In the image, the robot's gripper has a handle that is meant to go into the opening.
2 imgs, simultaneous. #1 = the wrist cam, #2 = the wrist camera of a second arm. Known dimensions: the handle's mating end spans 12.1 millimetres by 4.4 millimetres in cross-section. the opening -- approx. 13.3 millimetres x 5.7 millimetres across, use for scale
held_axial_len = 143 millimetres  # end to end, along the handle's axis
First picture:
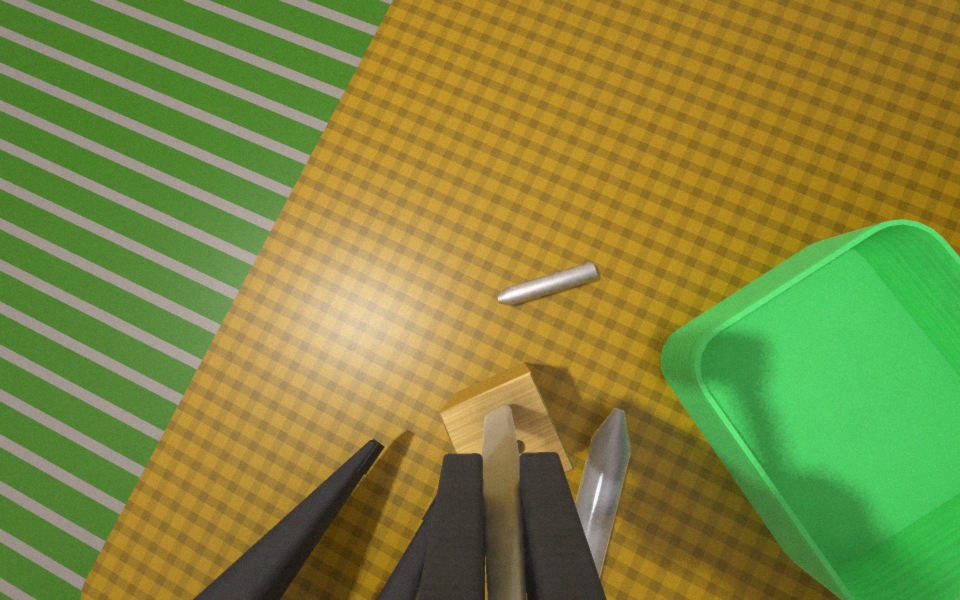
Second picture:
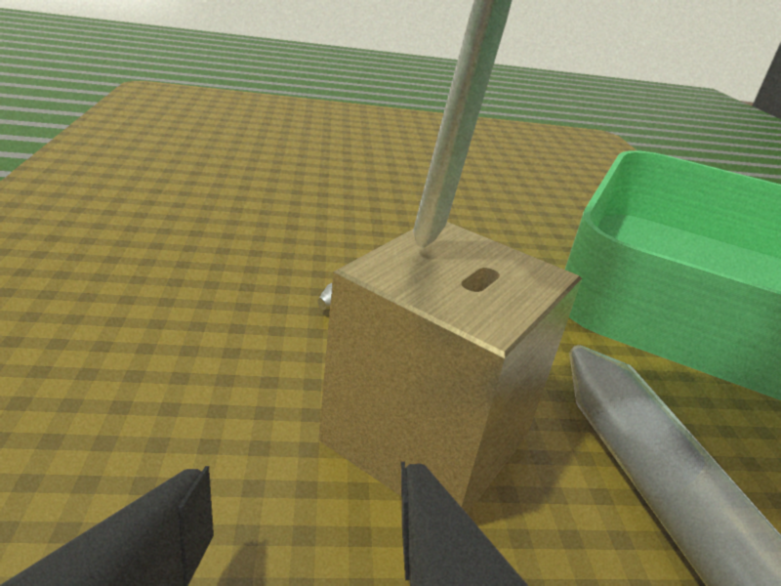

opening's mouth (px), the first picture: [510, 450]
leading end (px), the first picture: [497, 411]
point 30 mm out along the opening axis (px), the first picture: [512, 478]
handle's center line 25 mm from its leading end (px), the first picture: [498, 433]
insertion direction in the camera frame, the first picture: [0.07, 0.09, 0.99]
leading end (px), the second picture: [426, 241]
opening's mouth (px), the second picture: [480, 279]
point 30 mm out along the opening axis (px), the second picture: [510, 157]
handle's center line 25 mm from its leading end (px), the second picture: [452, 147]
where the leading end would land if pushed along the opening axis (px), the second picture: [424, 250]
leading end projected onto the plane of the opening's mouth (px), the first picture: [497, 410]
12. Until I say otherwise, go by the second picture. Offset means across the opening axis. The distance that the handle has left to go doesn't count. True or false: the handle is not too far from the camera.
False
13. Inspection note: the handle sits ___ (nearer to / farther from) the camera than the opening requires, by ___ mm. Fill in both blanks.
Farther from, 9.0 mm
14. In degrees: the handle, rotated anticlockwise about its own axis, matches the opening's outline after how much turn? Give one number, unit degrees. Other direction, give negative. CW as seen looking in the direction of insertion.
-3
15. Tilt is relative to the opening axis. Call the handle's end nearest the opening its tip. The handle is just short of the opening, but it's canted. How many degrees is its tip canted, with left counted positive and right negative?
+5°
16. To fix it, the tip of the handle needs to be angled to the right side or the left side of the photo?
It needs to be angled to the right side.
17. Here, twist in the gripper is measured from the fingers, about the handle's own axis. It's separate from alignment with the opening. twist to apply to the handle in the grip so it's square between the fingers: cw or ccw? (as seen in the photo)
cw
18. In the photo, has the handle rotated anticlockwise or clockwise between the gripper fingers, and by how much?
It has rotated 26° anticlockwise between the fingers.
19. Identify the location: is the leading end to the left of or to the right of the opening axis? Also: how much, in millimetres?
14.8 mm left
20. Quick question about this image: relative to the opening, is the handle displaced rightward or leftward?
It's displaced leftward.
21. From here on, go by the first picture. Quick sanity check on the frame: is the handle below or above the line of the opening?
Above
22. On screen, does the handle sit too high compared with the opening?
Yes
